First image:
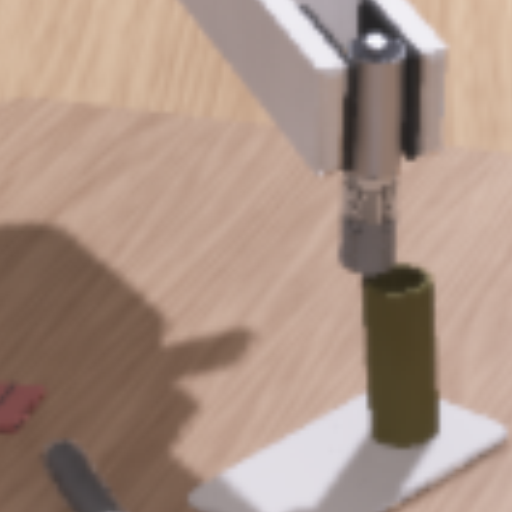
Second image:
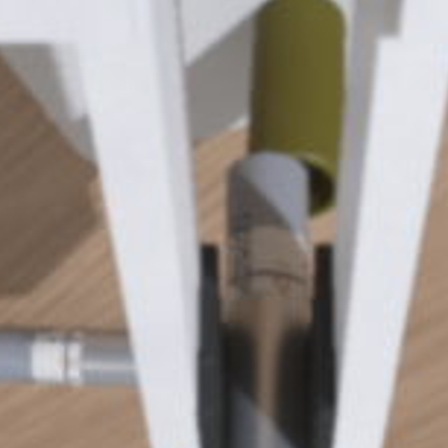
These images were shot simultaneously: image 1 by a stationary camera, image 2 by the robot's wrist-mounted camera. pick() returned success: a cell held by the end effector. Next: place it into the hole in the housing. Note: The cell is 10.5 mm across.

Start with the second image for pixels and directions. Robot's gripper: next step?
Tilt the cell's rear end 2 deg to the left and 8 deg nearer to the camera, pivoting on its tip. Move the cell 4 mm to the right and 5 mm further from the camera. Then push it straight in.
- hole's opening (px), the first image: [397, 278]
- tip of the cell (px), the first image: [367, 261]
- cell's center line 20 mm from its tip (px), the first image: [371, 166]
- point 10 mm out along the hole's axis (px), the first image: [394, 229]
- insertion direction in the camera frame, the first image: [0.01, 0.84, 0.54]
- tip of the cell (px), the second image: [266, 174]
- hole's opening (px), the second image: [294, 189]
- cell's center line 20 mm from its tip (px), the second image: [266, 309]
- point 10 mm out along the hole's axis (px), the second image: [292, 247]
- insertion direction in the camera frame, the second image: [0.04, -0.84, 0.54]
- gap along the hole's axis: 2 mm
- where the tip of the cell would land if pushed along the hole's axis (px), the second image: [267, 162]
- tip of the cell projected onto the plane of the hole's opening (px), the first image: [367, 272]
